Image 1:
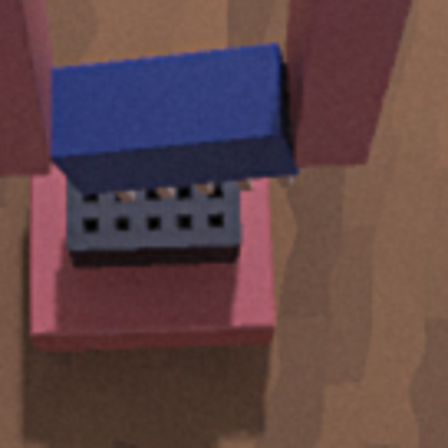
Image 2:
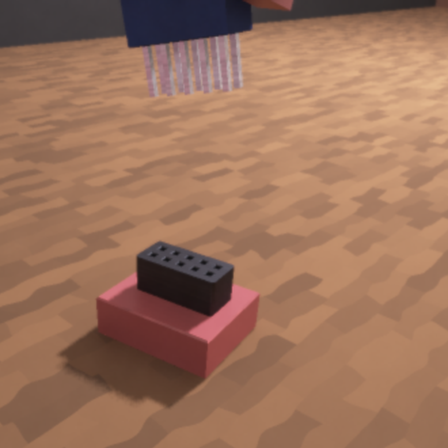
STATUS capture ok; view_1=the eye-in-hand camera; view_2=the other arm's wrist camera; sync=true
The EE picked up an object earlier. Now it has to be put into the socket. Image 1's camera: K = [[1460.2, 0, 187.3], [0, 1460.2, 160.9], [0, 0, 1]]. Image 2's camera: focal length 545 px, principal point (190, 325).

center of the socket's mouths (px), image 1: (153, 208)
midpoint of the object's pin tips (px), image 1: (206, 169)
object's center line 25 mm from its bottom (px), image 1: (163, 102)
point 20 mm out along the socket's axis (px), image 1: (150, 169)
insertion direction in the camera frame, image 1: [0.00, 0.32, 0.95]
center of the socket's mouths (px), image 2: (184, 260)
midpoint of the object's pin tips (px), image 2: (195, 92)
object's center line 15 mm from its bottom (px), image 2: (186, 19)
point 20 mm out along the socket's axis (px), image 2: (187, 198)
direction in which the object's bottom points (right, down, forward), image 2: [0.13, 0.87, 0.47]
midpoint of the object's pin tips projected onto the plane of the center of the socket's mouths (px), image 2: (187, 282)
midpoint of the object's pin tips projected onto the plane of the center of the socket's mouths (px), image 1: (202, 269)
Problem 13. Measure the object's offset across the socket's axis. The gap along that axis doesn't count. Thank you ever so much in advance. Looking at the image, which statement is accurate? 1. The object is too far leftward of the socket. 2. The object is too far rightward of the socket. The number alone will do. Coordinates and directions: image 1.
2
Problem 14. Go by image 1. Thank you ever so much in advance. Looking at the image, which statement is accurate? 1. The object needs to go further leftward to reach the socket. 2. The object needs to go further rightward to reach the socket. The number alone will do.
1
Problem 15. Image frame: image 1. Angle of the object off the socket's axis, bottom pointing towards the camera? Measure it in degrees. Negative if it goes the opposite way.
0
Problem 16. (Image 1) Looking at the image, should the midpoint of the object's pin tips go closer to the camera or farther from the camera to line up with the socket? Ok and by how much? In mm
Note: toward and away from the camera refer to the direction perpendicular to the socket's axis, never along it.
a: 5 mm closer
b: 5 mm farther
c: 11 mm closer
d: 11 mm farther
d
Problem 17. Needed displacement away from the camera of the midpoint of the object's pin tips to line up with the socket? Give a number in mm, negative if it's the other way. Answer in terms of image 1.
+11
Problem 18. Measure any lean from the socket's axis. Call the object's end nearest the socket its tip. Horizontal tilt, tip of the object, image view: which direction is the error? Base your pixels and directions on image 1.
Right
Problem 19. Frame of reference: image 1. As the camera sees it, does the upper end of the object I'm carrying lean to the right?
No
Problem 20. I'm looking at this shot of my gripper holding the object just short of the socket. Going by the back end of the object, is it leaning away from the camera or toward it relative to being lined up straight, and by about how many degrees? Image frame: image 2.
Away from the camera, 6°
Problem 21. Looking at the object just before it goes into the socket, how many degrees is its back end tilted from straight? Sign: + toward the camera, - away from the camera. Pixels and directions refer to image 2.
-6°
